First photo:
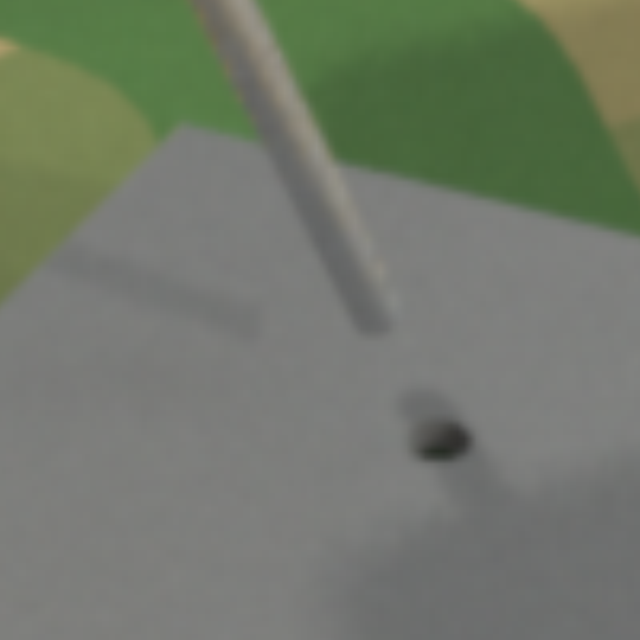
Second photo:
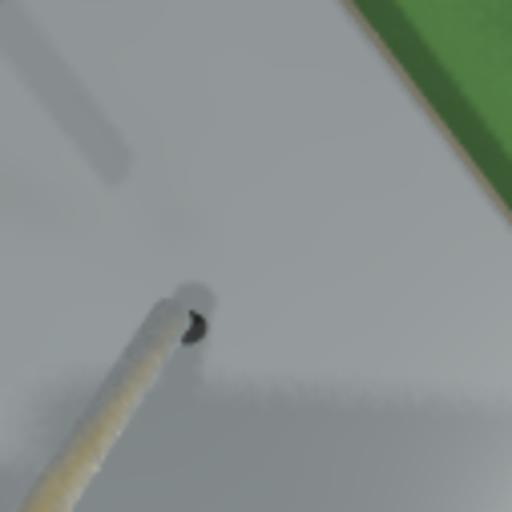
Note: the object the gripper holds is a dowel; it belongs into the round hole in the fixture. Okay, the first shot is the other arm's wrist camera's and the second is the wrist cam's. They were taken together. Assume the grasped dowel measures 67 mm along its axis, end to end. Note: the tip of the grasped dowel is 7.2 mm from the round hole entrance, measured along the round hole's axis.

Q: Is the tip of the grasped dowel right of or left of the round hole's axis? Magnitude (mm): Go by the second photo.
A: 1 mm left
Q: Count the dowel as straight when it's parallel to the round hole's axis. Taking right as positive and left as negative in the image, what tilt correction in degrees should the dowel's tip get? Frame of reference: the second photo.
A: -20°
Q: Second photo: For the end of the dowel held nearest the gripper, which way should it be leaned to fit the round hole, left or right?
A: right
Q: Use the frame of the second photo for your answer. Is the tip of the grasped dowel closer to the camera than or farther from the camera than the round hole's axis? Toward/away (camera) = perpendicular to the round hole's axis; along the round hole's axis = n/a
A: Closer
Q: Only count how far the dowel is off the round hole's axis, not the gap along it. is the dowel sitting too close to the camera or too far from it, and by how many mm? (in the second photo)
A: too close to the camera, 9 mm
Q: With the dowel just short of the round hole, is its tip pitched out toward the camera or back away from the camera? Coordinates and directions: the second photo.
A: Back away from the camera
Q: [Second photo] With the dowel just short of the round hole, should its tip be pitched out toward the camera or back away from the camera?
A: Out toward the camera
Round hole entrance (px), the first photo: [438, 440]
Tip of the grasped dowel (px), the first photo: [379, 317]
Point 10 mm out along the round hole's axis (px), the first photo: [439, 342]
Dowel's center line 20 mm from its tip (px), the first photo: [291, 139]
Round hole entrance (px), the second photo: [181, 327]
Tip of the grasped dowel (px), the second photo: [171, 315]
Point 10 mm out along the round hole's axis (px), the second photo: [177, 392]
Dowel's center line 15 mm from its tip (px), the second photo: [111, 407]
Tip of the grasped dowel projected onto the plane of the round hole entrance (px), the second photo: [175, 269]
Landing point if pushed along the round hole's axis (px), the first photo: [380, 386]
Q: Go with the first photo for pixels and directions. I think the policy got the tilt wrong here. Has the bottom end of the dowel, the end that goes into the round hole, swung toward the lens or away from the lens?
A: away
